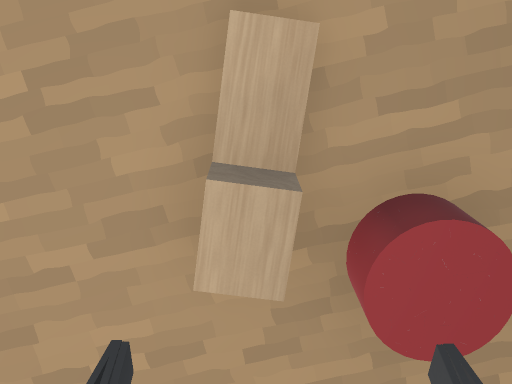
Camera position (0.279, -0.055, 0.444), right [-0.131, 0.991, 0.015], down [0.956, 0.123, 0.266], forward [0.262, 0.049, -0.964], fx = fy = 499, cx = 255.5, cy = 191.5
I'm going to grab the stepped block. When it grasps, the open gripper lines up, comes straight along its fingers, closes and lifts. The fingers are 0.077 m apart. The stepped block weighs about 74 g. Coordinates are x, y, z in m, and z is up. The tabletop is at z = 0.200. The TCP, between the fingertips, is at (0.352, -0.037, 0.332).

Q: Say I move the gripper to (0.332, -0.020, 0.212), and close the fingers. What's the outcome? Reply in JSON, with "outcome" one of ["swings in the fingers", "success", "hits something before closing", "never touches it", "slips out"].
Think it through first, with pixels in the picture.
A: Open fingertips: (226, 175) and (386, 178)
Their height above the table: 0.012 m
Way in: a finger hits the stepped block at (214, 228).
Answer: {"outcome": "hits something before closing"}
